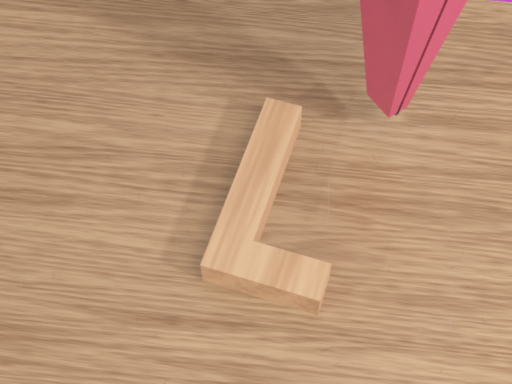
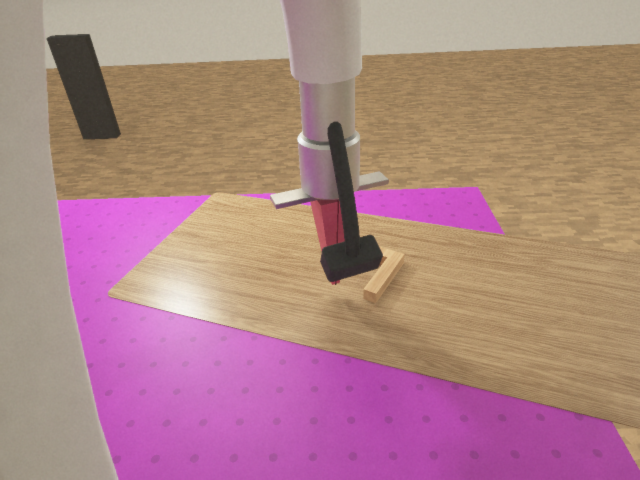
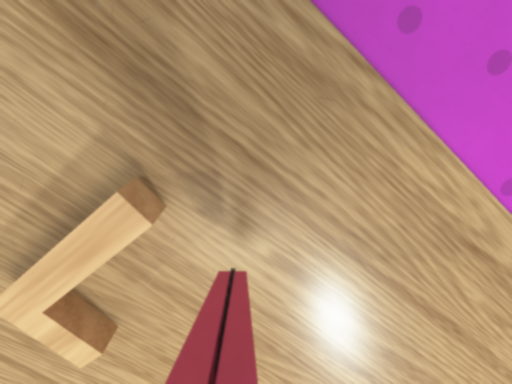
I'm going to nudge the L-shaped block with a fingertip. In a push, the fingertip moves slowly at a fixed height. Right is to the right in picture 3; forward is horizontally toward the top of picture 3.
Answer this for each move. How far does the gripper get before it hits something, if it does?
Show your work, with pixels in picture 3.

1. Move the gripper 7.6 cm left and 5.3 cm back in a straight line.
Path of the gripper's tip: (233, 284) to (69, 374)
Height above the table: 2.0 cm to 2.0 cm
Nothing is in the way.
Answer: All the way
